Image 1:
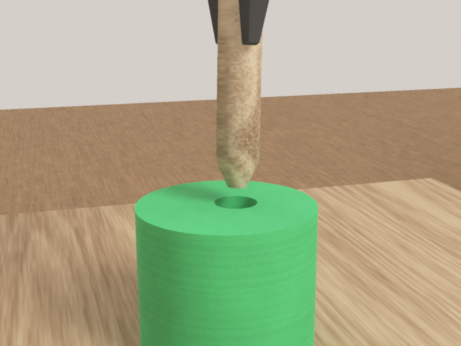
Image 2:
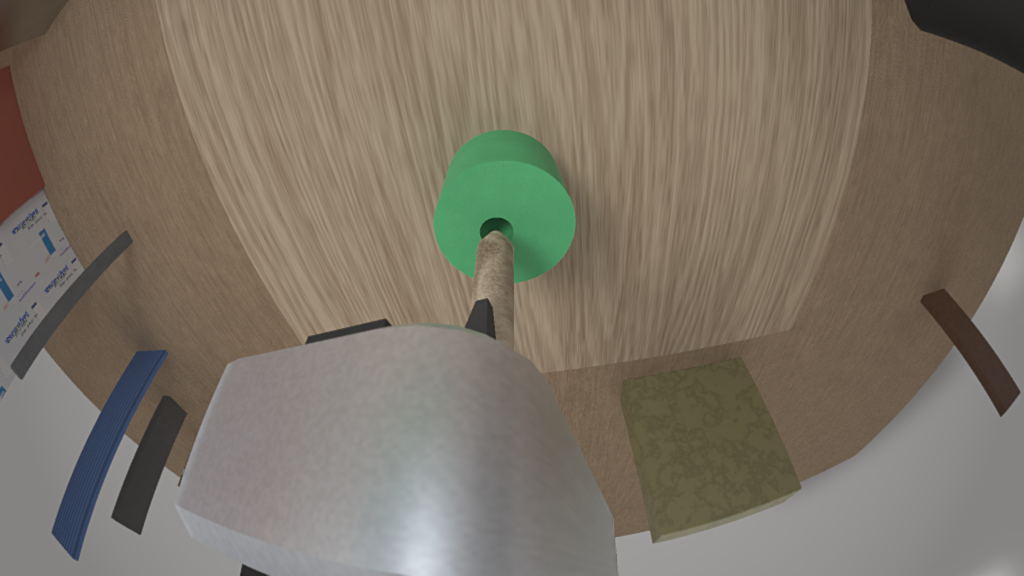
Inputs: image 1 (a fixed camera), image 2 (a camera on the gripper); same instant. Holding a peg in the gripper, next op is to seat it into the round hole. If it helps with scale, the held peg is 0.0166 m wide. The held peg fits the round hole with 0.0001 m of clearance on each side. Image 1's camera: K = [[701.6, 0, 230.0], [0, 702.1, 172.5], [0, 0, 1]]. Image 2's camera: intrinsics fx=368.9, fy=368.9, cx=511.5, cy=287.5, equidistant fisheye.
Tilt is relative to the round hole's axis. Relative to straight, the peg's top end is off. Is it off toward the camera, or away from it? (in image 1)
away

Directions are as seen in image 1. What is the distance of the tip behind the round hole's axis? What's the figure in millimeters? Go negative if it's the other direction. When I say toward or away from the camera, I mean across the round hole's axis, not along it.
-1.4
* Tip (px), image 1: (236, 186)
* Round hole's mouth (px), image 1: (235, 202)
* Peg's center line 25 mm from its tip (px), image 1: (238, 121)
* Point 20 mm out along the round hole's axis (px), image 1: (235, 152)
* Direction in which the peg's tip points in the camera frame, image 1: [-0.02, 0.99, 0.17]
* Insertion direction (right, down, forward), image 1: [0.00, 0.97, 0.25]
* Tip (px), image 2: (496, 236)
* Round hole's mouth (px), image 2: (496, 232)
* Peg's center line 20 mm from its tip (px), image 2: (494, 263)
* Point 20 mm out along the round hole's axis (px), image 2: (496, 254)
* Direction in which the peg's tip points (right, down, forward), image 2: [0.00, -0.70, 0.72]
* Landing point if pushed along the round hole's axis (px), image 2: (496, 229)
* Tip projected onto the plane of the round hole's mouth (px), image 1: (236, 203)

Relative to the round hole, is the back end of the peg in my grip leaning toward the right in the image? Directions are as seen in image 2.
No

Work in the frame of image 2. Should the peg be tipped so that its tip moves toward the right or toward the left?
Its tip should move toward the left.
